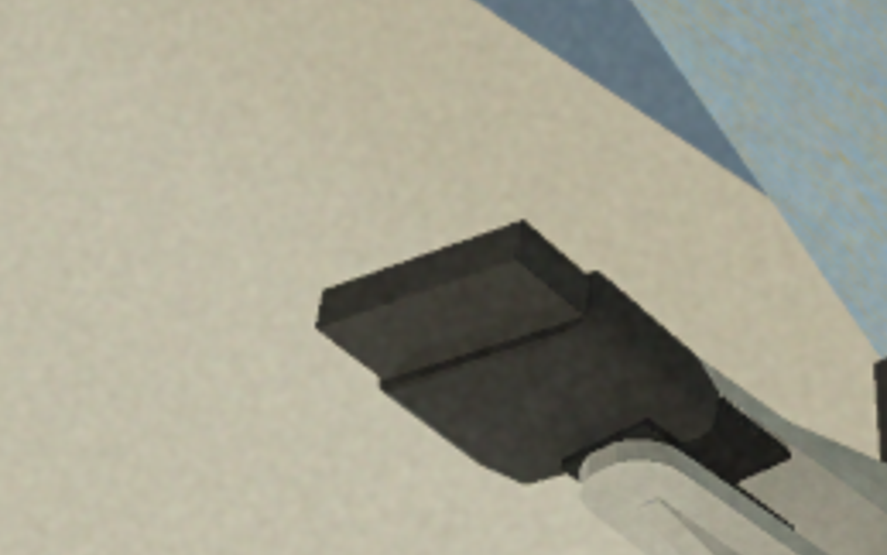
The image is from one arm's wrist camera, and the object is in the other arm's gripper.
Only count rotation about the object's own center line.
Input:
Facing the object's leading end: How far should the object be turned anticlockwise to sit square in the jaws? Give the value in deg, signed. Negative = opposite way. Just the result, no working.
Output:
+9
